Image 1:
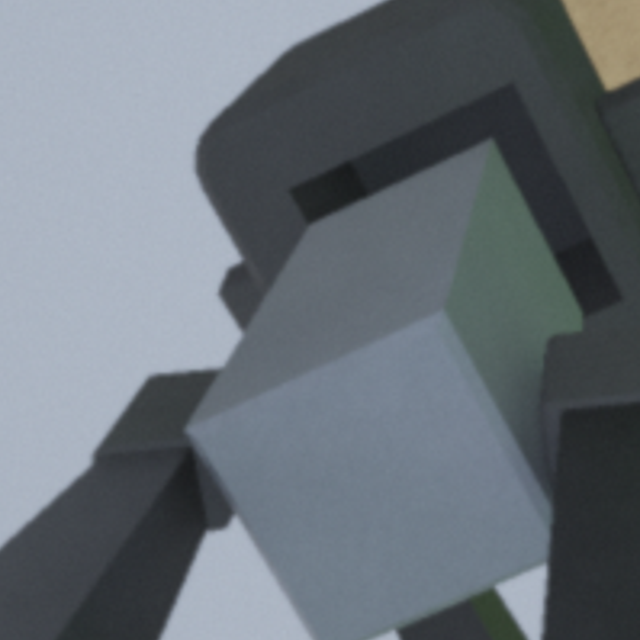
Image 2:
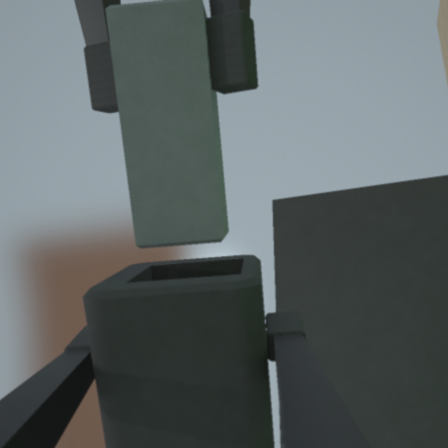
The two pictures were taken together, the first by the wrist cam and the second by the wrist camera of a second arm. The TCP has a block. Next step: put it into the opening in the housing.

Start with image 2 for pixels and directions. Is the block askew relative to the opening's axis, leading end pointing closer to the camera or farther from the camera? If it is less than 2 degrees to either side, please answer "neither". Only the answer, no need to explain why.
neither
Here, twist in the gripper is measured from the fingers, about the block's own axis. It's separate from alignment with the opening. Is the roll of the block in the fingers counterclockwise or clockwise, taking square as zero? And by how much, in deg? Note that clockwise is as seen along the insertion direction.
Counterclockwise, 20 degrees
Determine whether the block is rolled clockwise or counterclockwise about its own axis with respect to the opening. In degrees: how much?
0 degrees
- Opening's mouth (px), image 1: [457, 245]
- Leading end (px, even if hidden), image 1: [448, 267]
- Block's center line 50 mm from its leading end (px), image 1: [393, 454]
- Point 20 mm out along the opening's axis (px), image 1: [441, 301]
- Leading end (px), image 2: [186, 241]
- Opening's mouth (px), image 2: [190, 269]
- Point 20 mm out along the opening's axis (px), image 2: [183, 198]
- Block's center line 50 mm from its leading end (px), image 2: [166, 49]
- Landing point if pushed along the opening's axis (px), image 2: [189, 269]
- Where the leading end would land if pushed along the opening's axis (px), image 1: [454, 246]
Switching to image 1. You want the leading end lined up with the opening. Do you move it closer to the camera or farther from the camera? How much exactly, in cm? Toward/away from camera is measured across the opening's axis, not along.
Closer, 0.02 cm
